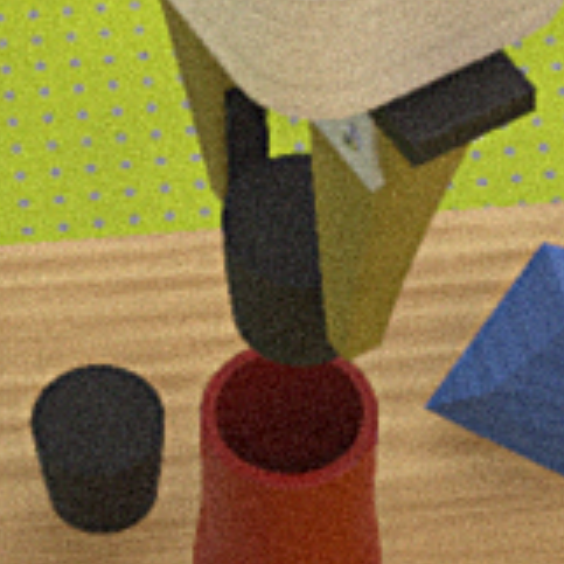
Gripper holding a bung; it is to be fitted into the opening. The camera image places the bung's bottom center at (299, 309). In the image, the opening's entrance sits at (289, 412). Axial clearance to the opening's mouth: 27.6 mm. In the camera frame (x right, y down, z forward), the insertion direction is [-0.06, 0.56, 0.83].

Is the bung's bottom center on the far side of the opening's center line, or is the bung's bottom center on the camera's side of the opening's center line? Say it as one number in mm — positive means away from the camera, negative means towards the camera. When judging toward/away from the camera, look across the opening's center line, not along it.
+3.4
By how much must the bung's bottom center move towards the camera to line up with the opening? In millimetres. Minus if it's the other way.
+3.4
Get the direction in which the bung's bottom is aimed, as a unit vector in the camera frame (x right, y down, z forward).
[-0.08, 0.53, 0.84]
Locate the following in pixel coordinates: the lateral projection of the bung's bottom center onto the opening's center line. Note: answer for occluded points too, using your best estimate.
(290, 324)
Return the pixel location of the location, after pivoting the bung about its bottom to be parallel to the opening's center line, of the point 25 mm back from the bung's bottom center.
(301, 224)
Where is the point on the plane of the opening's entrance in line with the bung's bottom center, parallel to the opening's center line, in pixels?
(298, 397)
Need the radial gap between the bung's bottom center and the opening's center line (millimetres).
3.8 mm
